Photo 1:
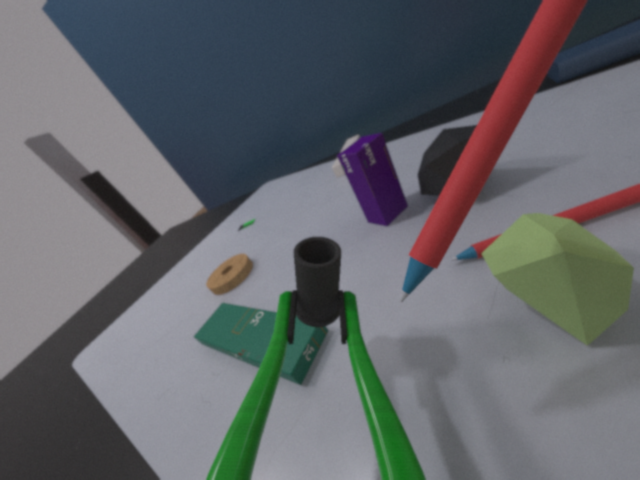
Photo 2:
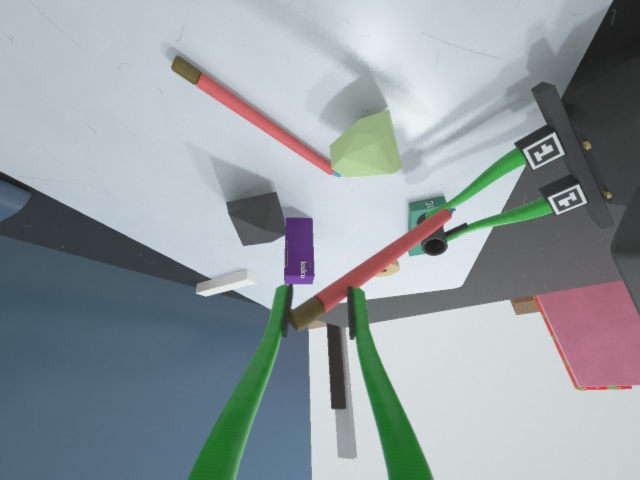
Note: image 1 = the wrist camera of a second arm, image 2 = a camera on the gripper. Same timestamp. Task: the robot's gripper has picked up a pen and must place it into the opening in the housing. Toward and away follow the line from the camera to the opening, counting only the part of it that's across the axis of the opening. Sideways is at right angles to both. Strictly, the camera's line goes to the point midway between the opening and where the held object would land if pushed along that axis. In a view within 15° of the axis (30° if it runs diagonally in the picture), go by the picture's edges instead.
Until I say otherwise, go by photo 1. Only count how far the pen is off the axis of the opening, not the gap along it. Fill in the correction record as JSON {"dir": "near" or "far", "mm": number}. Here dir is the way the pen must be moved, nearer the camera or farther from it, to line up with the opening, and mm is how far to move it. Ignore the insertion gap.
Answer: {"dir": "far", "mm": 20.8}

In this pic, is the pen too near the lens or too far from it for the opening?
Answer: Too near

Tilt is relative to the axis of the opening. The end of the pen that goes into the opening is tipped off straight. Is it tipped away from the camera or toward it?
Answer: toward

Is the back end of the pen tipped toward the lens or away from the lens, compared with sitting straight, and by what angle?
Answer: Away from the lens, 30°

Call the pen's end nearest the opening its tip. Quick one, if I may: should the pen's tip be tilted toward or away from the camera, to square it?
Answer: Away

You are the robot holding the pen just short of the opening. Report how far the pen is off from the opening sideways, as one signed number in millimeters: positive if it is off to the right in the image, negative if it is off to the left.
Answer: +27.0 mm

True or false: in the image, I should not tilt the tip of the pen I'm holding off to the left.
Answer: True

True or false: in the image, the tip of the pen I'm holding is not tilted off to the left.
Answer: False

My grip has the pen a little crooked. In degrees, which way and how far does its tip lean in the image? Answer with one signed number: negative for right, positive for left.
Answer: 19°
